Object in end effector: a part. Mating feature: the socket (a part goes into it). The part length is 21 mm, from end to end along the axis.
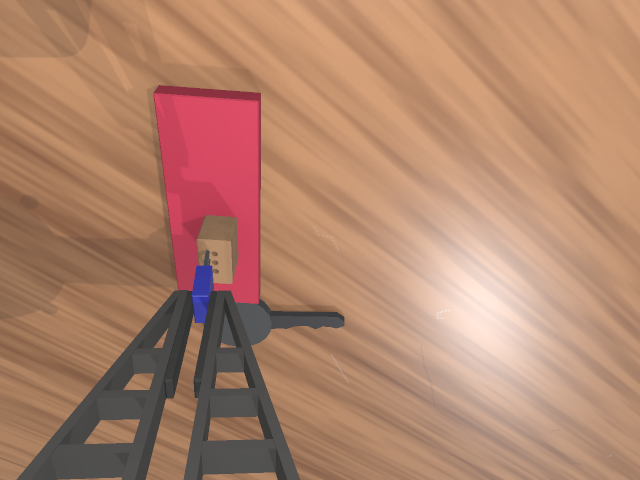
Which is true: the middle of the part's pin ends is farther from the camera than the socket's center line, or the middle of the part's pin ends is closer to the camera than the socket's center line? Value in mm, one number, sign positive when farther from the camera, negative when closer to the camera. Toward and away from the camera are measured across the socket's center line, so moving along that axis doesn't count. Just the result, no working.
-1
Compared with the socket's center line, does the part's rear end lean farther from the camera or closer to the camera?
Farther
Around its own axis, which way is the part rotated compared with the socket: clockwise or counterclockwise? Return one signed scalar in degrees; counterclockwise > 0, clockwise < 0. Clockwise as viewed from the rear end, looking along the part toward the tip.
0
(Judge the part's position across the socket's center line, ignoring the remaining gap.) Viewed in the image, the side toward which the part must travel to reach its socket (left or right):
Right
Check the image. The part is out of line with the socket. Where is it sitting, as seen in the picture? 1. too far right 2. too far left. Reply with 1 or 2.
2
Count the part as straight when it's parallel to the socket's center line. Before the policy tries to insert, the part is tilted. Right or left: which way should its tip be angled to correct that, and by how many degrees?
Right, 6 degrees
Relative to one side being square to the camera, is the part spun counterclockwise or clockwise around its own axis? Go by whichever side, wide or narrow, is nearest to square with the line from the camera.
Counterclockwise
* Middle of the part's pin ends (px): (208, 260)
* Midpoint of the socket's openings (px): (214, 263)
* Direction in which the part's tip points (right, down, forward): [-0.07, -0.65, 0.76]
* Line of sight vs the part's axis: 43 degrees
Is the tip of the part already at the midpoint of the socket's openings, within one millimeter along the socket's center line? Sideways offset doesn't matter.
Yes
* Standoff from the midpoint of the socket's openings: 0 mm
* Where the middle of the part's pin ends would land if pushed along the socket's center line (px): (208, 259)
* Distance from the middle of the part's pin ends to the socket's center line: 2 mm
